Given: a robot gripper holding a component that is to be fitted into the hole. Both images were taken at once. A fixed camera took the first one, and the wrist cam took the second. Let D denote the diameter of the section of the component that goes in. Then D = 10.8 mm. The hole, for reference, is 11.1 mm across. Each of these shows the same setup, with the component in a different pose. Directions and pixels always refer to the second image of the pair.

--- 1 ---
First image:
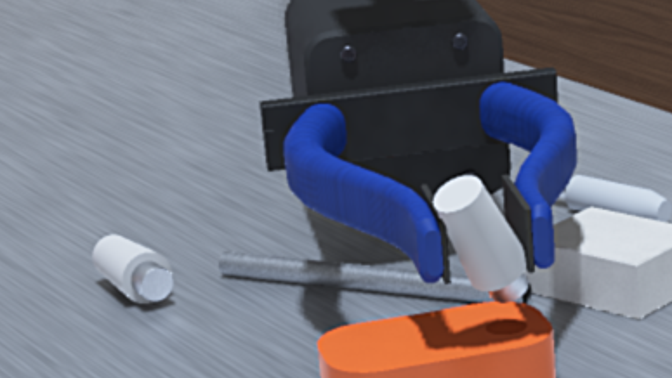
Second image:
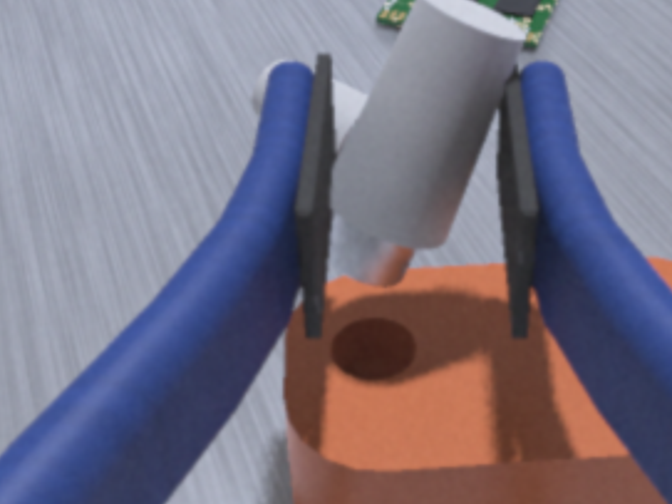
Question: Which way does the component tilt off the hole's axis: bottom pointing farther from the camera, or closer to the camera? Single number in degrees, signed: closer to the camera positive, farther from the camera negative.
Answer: 13.6
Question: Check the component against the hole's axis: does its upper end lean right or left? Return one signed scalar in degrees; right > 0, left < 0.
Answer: 23.4
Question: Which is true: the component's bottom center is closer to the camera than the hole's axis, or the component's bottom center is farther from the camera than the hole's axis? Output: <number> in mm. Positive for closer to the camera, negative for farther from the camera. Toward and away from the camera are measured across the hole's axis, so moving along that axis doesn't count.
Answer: -3
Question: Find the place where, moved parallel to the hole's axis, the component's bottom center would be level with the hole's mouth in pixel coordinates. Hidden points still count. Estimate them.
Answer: [365, 331]

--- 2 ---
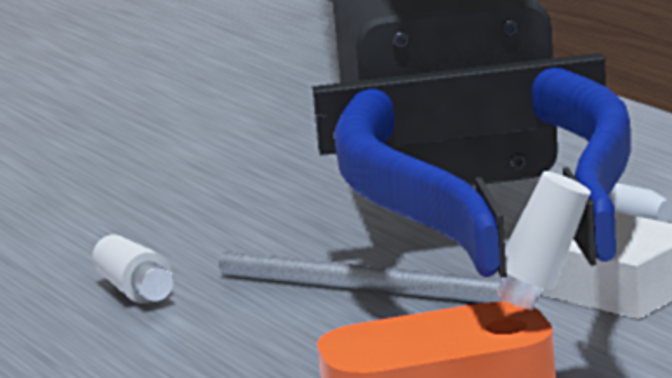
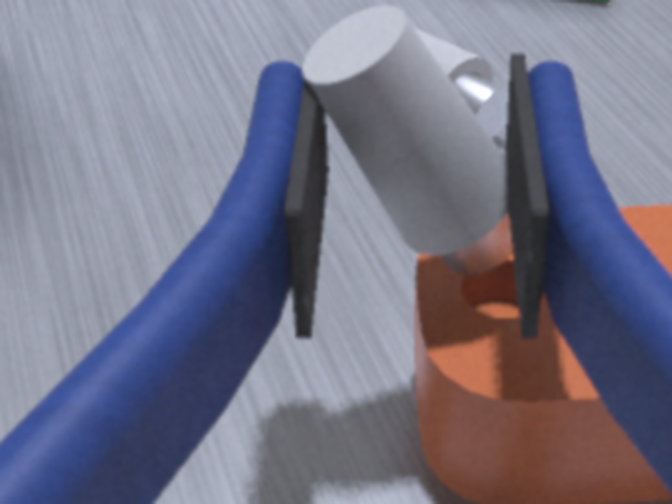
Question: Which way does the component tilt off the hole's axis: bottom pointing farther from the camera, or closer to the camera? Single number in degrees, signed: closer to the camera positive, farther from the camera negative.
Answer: -3.3
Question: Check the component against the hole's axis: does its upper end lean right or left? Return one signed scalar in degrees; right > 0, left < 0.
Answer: -27.0
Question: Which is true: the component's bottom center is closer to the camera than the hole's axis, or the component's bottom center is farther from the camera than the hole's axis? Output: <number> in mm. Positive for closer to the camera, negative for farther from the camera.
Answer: 0
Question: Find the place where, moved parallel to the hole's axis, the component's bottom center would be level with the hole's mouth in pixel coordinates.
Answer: [481, 285]

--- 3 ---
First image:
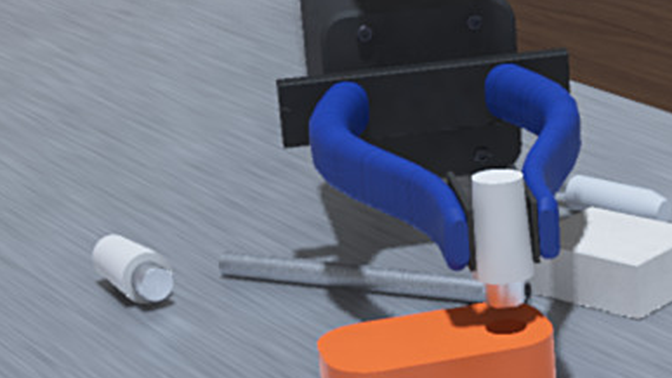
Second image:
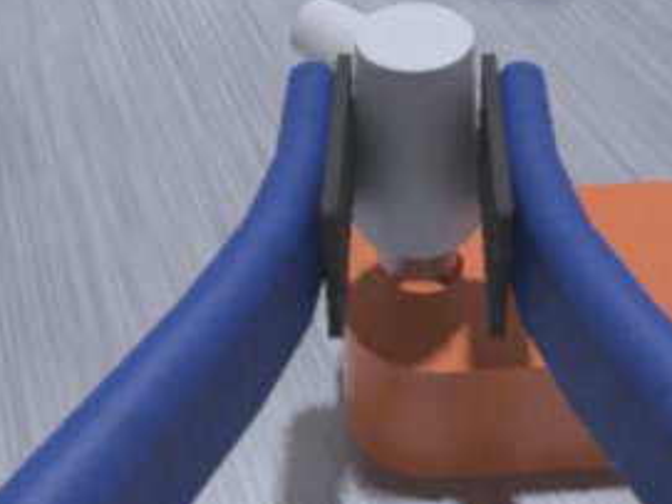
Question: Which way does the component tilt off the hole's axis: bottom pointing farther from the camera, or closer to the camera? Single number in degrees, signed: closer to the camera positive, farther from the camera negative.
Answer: -2.6
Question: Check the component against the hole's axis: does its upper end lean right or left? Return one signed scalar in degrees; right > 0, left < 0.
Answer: -0.9
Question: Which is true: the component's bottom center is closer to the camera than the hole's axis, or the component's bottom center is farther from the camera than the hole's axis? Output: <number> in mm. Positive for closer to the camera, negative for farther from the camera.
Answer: 4
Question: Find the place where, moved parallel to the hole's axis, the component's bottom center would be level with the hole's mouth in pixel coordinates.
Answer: [417, 284]

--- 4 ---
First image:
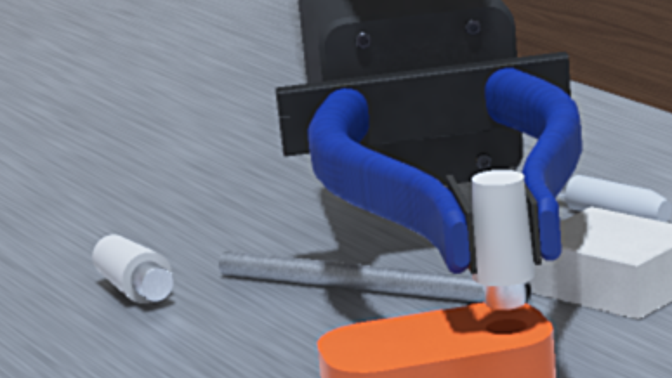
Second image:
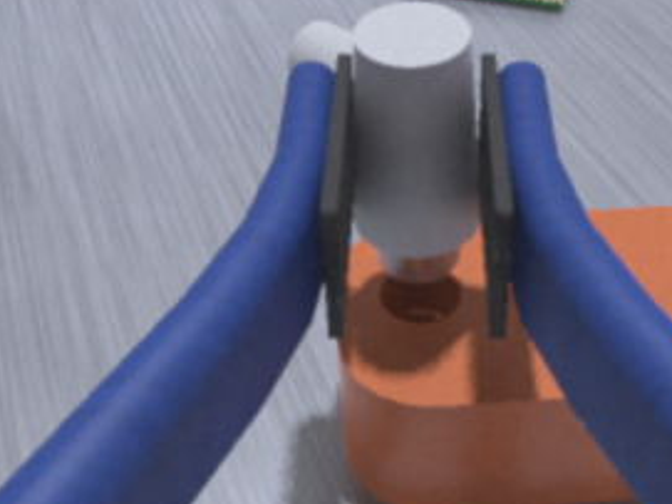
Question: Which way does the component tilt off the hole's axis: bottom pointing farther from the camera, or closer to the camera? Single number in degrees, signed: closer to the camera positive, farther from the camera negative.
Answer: -1.9
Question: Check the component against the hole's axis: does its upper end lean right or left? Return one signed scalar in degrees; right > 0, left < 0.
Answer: -0.9
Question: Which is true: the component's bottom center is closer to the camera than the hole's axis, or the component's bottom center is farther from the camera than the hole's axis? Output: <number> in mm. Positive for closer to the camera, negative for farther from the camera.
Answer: 0
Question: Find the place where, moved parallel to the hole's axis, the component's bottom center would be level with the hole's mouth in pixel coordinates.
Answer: [419, 292]
